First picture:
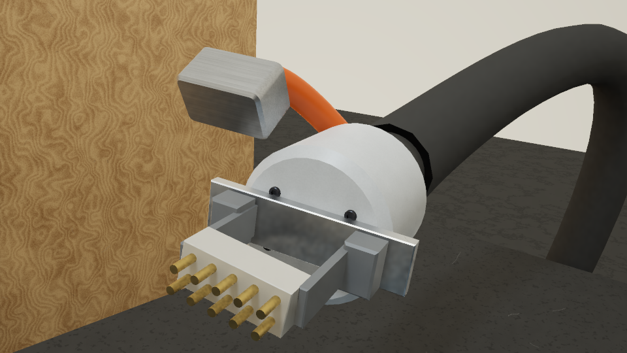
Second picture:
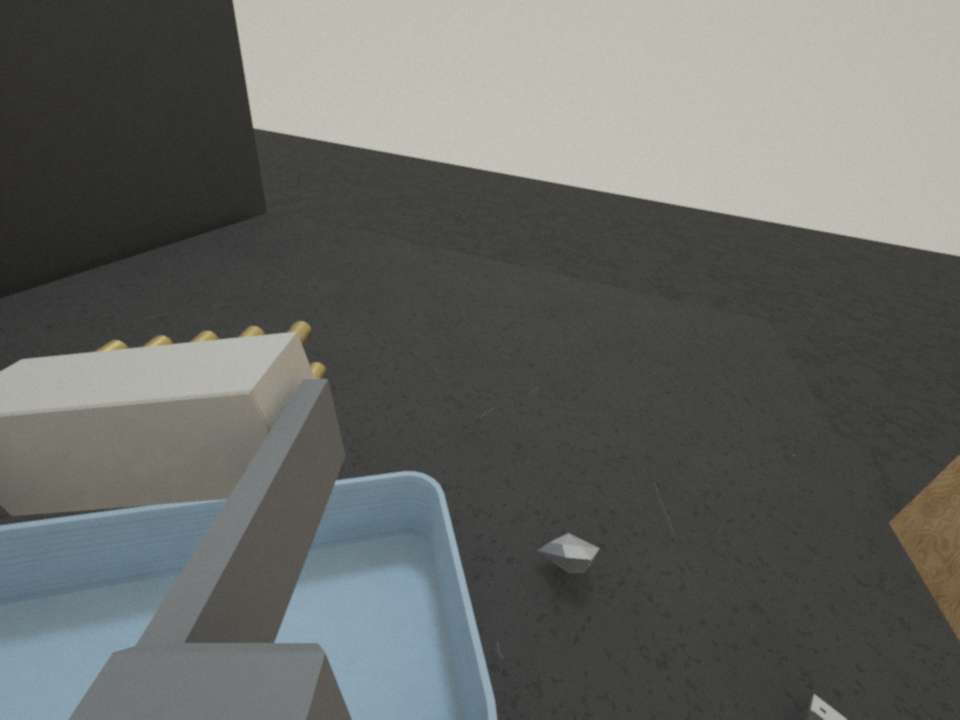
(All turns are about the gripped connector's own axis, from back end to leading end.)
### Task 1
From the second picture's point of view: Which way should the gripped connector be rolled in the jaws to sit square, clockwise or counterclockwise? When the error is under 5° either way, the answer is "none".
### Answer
Clockwise
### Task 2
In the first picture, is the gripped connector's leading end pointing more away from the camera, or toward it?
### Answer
Toward
